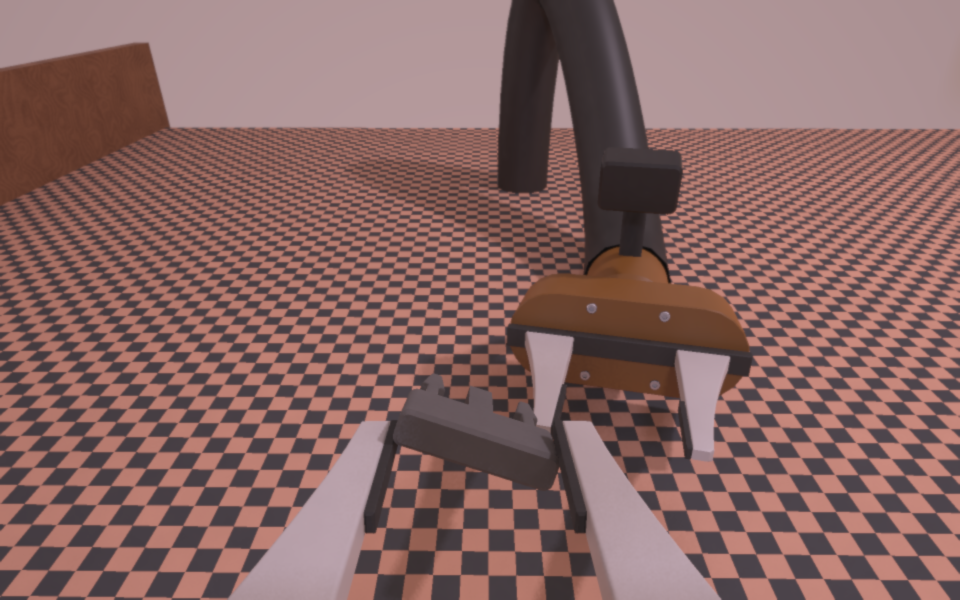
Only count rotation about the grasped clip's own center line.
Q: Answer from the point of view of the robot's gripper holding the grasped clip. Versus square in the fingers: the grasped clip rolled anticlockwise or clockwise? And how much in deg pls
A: 18° clockwise

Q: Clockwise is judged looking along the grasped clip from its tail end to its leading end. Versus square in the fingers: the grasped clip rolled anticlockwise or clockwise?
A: clockwise

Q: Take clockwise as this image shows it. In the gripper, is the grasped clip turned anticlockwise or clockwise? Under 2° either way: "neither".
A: clockwise
